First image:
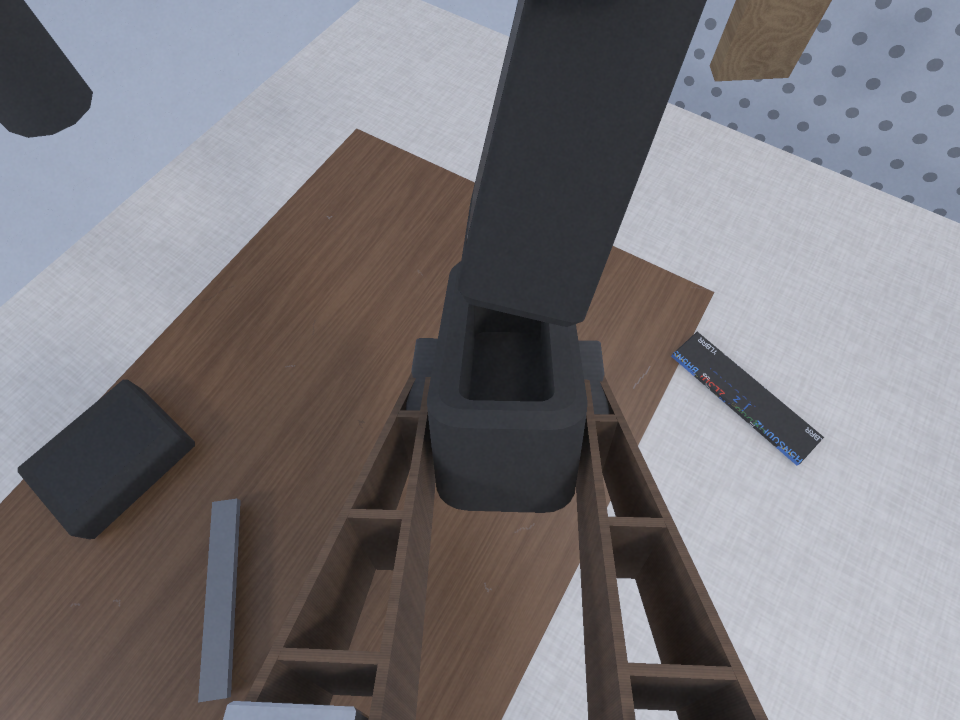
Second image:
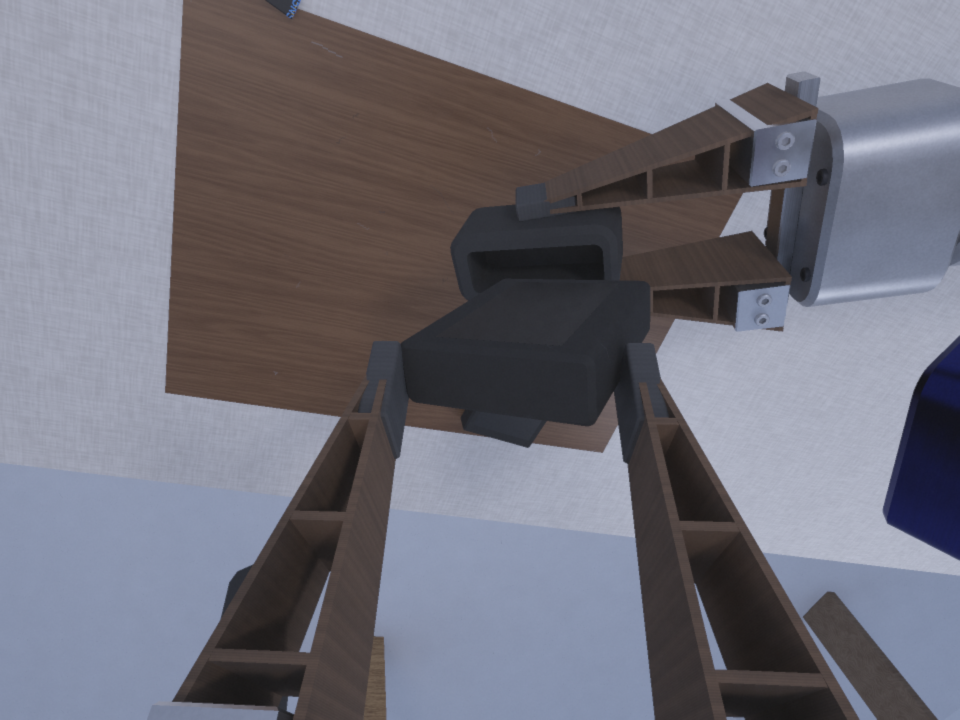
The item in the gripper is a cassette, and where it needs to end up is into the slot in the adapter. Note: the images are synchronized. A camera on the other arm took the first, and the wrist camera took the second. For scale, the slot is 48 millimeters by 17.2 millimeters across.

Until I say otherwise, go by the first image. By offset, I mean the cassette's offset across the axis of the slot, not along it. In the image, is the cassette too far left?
No
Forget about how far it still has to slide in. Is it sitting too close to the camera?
Yes
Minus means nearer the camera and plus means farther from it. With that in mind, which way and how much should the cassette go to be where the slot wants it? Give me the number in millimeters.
+16.6 mm
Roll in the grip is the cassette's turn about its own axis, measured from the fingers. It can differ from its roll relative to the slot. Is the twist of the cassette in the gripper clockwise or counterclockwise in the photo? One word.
counterclockwise
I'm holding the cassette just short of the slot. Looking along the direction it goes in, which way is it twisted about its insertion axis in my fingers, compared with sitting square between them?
Counterclockwise
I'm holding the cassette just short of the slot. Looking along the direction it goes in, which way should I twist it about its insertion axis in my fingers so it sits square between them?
Clockwise
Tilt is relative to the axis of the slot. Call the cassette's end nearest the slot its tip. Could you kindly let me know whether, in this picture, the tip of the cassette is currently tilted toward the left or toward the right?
The tip is tilted toward the left.
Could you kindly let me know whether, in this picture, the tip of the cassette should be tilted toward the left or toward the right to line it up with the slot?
The tip should be tilted toward the right.
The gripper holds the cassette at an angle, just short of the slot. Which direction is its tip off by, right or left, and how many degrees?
Left, 14.5 degrees
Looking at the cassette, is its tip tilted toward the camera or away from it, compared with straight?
toward
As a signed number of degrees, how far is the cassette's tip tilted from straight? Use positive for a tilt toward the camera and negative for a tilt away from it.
+9.7°
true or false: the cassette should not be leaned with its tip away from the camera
false
